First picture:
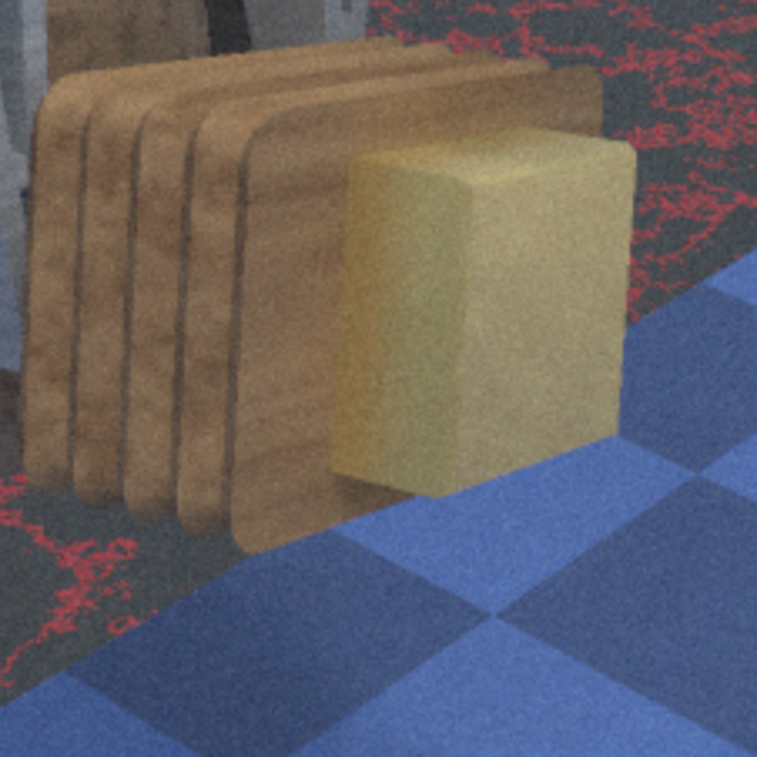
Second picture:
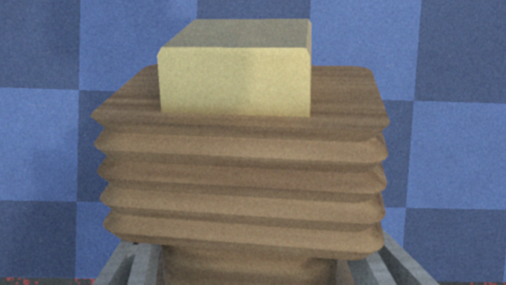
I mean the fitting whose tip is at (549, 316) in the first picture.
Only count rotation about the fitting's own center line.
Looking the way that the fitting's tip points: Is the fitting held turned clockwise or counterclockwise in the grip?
counterclockwise

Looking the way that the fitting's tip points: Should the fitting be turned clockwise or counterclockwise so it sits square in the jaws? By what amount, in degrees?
clockwise, 11.8°

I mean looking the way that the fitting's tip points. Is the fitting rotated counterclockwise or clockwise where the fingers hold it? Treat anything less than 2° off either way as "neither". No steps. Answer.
counterclockwise

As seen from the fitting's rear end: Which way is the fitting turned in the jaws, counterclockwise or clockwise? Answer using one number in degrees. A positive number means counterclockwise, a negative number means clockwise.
11.8

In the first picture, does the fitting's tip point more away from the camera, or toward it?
toward
